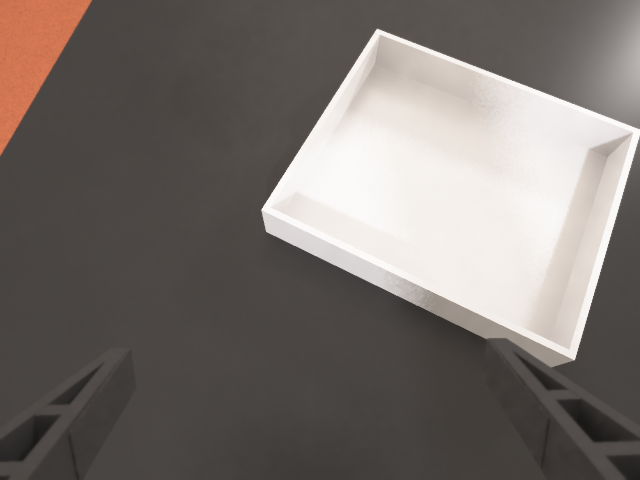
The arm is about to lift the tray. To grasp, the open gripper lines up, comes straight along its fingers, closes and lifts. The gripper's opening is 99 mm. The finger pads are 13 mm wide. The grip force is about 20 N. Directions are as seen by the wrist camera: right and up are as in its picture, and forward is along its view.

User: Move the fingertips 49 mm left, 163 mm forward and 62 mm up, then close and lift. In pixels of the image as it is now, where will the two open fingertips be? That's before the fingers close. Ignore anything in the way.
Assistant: (159, 198) and (316, 195)

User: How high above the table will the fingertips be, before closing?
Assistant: 18 mm

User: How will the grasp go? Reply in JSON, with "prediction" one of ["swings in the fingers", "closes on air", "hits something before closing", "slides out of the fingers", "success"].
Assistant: {"prediction": "swings in the fingers"}
